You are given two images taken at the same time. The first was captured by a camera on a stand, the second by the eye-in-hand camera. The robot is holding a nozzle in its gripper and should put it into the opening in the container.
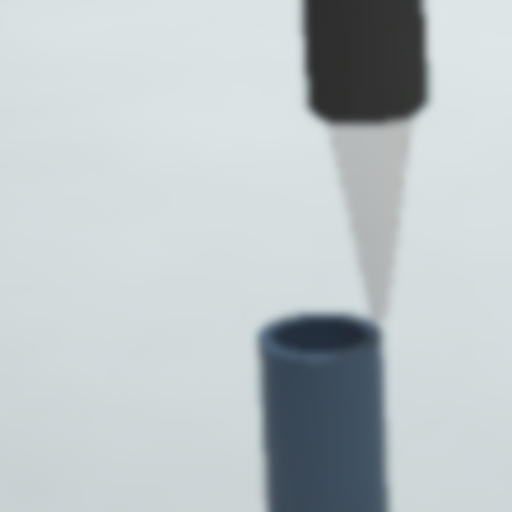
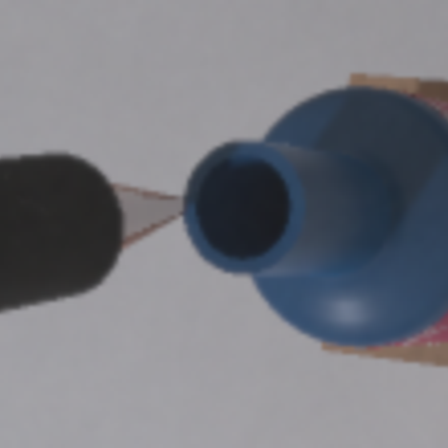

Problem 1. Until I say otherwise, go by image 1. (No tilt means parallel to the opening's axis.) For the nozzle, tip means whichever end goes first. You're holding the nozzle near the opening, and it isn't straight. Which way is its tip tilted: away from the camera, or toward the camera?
toward

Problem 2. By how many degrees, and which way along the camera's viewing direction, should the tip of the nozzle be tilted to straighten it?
6.3° away from the camera

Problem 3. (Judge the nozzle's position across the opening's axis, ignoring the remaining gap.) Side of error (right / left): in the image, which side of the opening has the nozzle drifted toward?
Right

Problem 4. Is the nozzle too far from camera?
Yes
